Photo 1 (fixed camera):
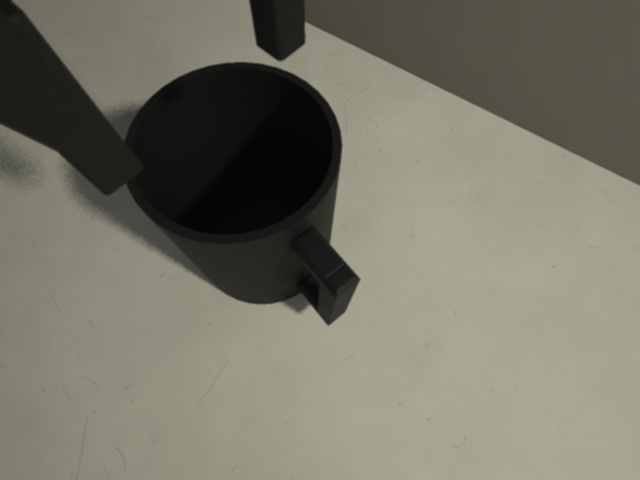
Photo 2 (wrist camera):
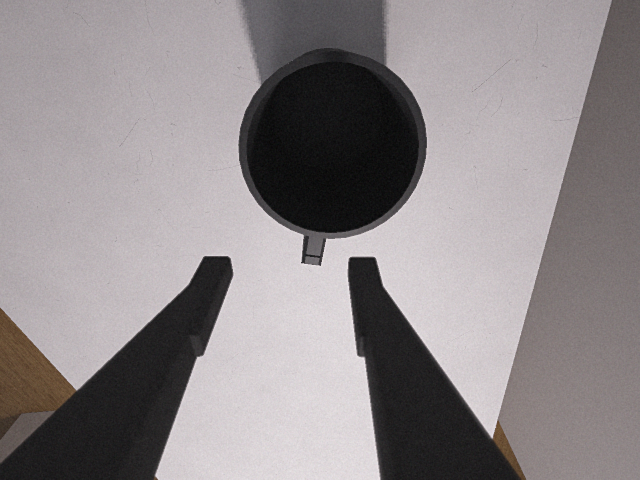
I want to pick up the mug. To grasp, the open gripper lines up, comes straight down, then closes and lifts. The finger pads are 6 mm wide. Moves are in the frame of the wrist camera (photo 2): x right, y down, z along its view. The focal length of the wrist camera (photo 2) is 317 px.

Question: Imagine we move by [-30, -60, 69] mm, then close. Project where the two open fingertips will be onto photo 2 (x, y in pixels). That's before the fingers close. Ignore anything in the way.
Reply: [212, 150] and [283, 151]

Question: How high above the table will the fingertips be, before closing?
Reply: 62 mm

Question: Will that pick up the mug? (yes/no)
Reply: yes
